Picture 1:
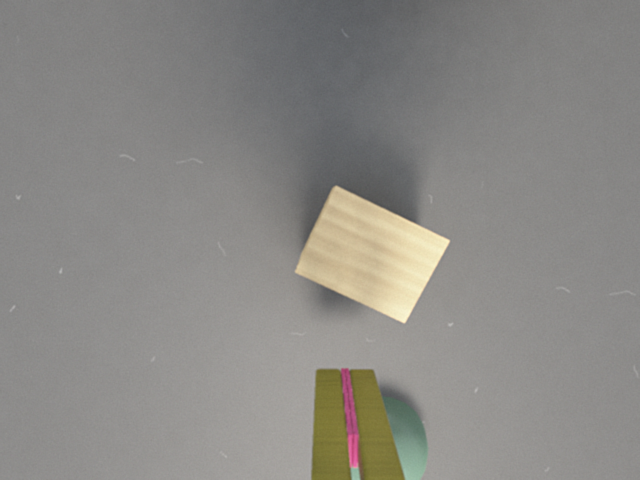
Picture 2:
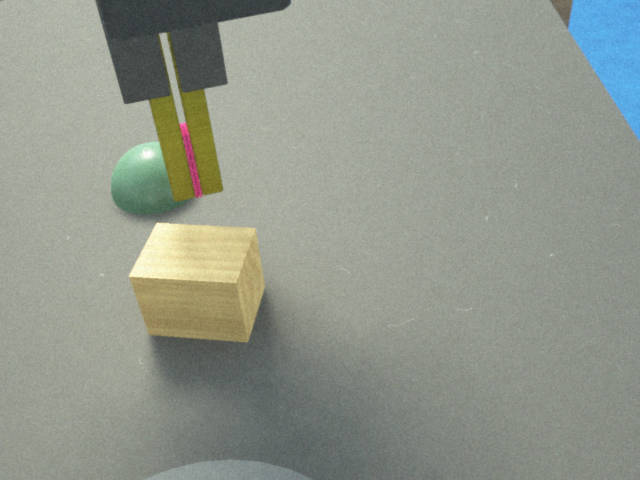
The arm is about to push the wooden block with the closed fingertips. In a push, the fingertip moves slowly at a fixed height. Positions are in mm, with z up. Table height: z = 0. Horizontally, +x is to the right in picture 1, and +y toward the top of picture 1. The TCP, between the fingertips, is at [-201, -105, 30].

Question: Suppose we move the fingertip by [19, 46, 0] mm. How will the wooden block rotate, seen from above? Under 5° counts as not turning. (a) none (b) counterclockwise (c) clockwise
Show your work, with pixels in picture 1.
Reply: The push goes from [344, 380] to [389, 282].
In picture 1, it goes mostly up.
The center of mass is at [364, 247]. Projected to the push's height, it's at [368, 252].
The push's line passes right of the center of mass.
Pushing up, right of the center of mass, turns it counterclockwise.
Answer: b
